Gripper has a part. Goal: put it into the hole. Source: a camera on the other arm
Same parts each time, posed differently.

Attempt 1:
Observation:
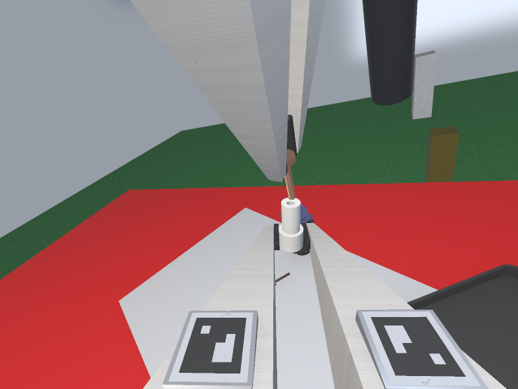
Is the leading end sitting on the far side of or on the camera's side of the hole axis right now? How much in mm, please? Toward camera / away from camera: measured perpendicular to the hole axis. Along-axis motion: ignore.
camera's side, 4.0 mm
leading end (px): (291, 197)
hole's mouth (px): (290, 202)
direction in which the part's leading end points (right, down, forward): [0.21, 0.68, 0.70]

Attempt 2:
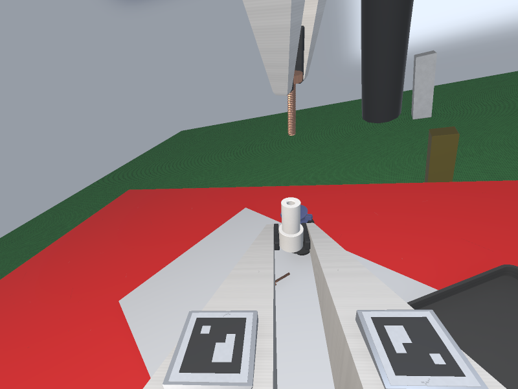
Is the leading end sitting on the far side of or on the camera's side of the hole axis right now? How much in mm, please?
far side, 4.4 mm
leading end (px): (291, 134)
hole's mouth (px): (290, 202)
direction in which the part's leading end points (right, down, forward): [0.09, 0.76, 0.64]

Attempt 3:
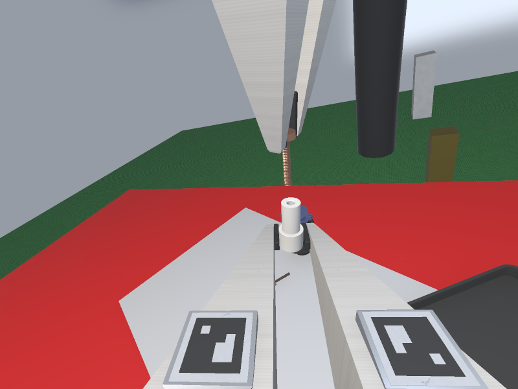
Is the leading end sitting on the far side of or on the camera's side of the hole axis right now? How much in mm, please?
camera's side, 3.2 mm
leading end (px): (287, 184)
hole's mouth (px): (290, 202)
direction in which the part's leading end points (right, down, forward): [0.11, 0.83, 0.55]

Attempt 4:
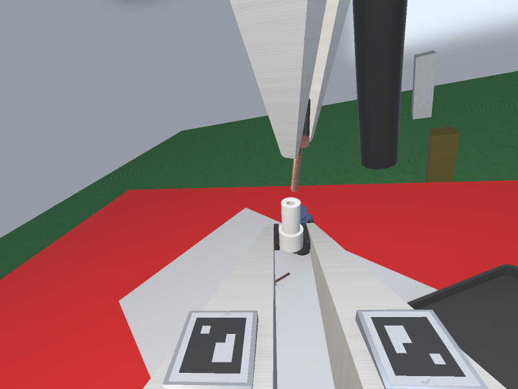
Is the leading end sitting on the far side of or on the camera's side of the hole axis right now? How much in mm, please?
camera's side, 3.2 mm
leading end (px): (294, 189)
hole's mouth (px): (290, 202)
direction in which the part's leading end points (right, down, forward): [-0.01, 0.84, 0.55]

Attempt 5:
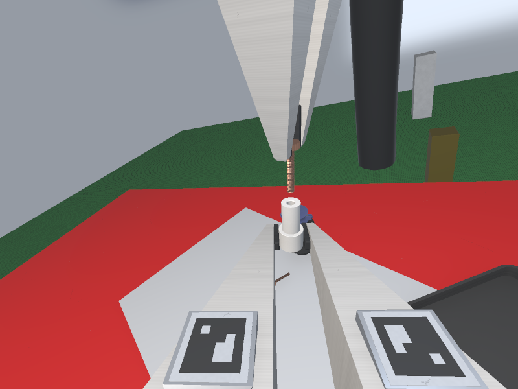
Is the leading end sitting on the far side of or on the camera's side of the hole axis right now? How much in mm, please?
0.0 mm
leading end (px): (290, 191)
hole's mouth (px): (290, 202)
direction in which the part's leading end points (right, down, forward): [0.07, 0.85, 0.52]

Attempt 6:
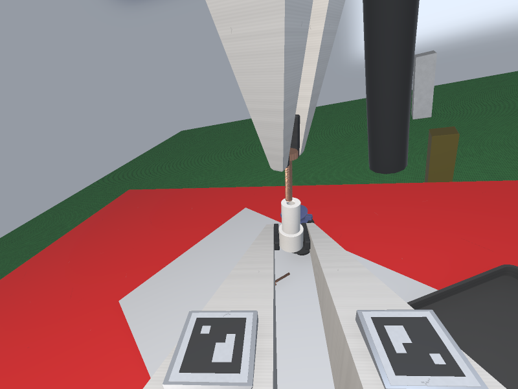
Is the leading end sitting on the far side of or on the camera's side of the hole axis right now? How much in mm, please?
camera's side, 2.0 mm
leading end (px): (288, 199)
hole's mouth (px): (290, 202)
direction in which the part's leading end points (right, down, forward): [0.07, 0.85, 0.52]

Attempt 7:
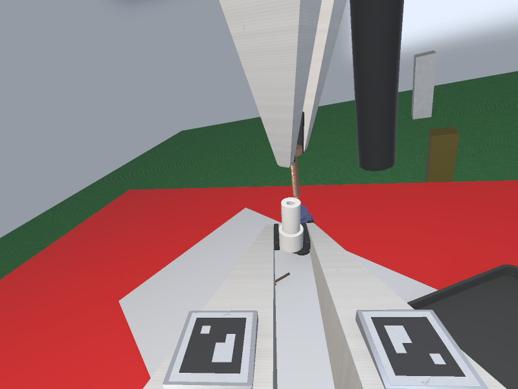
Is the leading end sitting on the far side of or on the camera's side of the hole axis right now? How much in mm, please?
0.0 mm
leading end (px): (296, 196)
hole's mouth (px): (290, 202)
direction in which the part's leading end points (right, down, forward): [0.15, 0.86, 0.48]

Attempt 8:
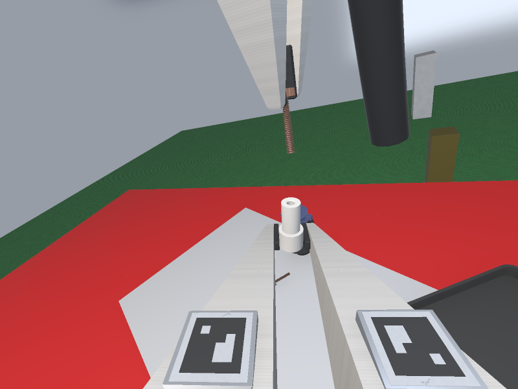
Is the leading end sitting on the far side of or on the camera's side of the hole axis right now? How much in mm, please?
camera's side, 3.4 mm
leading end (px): (290, 152)
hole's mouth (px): (290, 202)
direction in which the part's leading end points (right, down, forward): [0.16, 0.93, 0.34]
